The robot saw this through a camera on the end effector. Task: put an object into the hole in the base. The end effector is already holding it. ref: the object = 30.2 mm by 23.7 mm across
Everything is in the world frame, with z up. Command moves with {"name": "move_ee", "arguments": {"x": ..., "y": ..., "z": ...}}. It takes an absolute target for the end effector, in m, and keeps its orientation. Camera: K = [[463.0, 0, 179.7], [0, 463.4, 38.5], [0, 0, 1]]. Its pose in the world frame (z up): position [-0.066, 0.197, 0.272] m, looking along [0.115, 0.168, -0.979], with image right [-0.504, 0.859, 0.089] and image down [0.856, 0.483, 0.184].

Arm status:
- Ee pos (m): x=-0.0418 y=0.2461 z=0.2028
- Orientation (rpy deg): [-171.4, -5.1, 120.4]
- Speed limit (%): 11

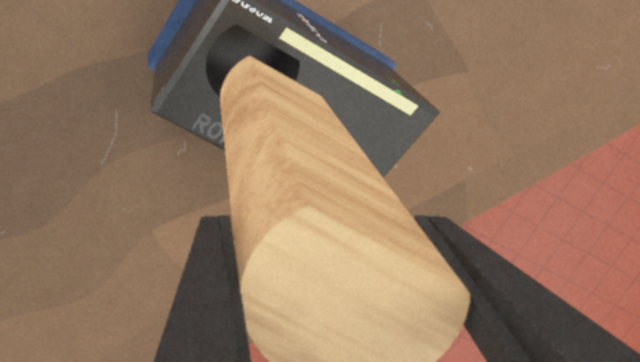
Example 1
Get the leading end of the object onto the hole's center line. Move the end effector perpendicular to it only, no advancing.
{"name": "move_ee", "arguments": {"x": -0.0421, "y": 0.2437, "z": 0.2029}}
